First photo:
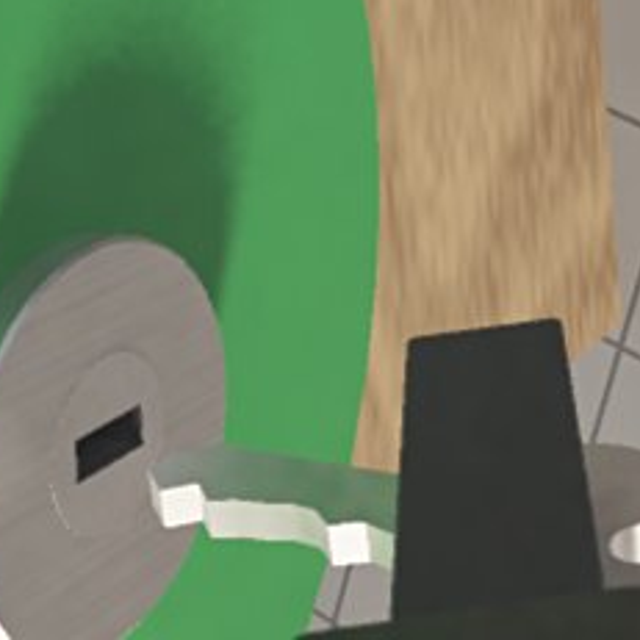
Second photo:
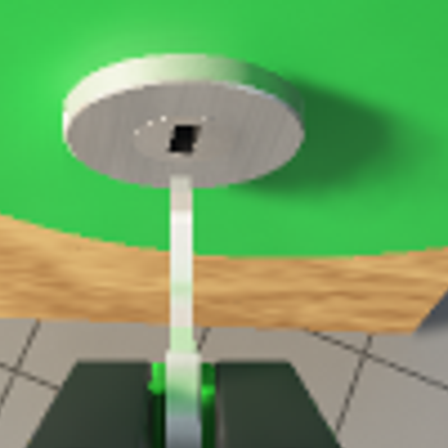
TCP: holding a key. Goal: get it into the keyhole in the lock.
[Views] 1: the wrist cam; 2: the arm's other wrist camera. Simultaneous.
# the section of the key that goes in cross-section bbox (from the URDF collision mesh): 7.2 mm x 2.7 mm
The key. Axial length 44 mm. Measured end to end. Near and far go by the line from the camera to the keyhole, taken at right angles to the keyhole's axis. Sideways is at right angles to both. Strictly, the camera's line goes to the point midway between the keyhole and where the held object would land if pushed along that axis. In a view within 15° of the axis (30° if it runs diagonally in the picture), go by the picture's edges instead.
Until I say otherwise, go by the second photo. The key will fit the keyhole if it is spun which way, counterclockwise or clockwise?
clockwise
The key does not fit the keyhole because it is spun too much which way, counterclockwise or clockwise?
counterclockwise
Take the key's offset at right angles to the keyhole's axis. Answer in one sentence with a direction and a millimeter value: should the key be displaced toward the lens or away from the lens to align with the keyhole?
It should be displaced 3 mm away from the lens.
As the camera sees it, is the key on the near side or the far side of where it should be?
the near side
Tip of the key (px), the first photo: (160, 479)
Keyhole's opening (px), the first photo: (109, 442)
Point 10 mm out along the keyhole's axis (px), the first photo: (212, 459)
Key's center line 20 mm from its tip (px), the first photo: (382, 521)
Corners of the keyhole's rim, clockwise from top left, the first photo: (74, 440), (141, 402), (143, 444), (76, 485)
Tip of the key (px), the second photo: (180, 181)
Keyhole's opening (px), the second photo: (184, 139)
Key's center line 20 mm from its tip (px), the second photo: (182, 333)
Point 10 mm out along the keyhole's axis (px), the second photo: (184, 212)
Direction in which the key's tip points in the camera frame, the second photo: [-0.01, -0.92, 0.39]
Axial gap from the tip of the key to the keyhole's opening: 7 mm
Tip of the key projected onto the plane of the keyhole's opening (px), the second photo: (180, 129)
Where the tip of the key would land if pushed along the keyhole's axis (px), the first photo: (87, 467)
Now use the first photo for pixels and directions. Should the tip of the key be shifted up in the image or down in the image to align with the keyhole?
Up
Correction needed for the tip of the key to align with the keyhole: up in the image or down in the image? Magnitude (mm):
2 mm up
